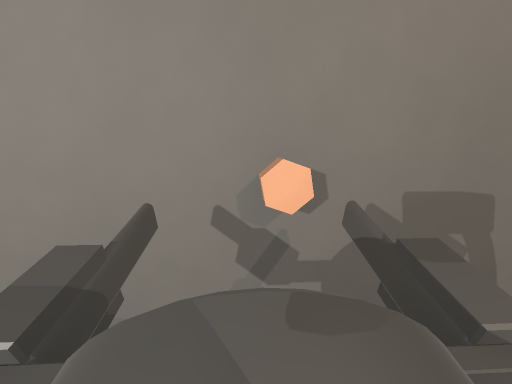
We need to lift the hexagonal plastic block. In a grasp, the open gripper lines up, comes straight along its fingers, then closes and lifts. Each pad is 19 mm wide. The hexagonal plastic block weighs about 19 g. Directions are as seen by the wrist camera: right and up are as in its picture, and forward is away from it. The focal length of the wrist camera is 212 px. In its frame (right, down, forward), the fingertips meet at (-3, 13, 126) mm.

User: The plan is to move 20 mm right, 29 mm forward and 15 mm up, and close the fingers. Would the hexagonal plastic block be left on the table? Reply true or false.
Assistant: false

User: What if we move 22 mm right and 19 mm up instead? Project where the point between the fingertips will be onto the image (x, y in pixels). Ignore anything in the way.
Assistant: (288, 181)
